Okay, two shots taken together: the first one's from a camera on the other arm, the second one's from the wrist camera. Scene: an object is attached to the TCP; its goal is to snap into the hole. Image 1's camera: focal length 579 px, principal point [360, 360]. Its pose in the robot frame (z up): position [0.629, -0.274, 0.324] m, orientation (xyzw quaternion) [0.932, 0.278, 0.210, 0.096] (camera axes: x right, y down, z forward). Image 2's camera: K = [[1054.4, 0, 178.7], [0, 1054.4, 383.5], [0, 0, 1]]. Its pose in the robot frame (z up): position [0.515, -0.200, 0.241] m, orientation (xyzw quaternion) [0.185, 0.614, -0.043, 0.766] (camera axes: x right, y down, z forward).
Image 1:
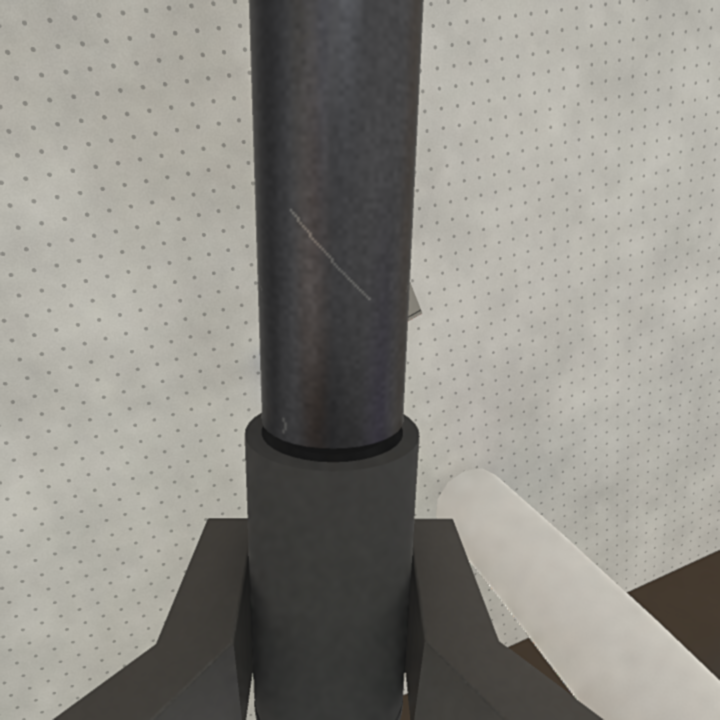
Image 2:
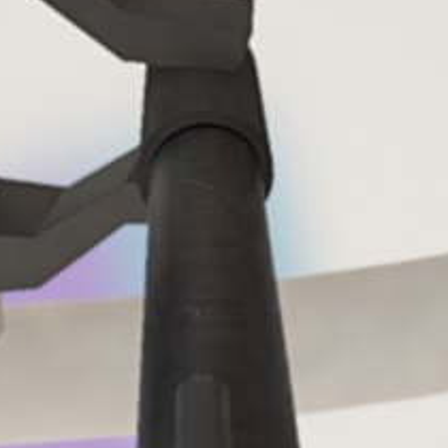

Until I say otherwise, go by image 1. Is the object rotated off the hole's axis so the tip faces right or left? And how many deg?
0°
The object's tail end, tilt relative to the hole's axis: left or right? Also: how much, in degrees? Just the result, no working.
0°
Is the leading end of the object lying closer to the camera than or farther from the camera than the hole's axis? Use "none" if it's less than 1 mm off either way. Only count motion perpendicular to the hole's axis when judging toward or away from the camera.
none
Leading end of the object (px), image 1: [332, 428]
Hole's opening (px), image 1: [332, 429]
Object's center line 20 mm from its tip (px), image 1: [334, 272]
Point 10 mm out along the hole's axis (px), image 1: [333, 354]
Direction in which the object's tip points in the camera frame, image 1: [-0.02, 0.95, 0.30]
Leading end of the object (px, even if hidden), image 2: [205, 176]
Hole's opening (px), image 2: [205, 175]
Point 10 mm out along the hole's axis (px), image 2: [207, 204]
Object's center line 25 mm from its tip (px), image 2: [208, 252]
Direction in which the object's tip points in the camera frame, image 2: [0.00, -0.59, 0.81]
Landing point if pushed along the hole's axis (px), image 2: [205, 175]
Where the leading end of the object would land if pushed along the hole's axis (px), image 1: [332, 429]
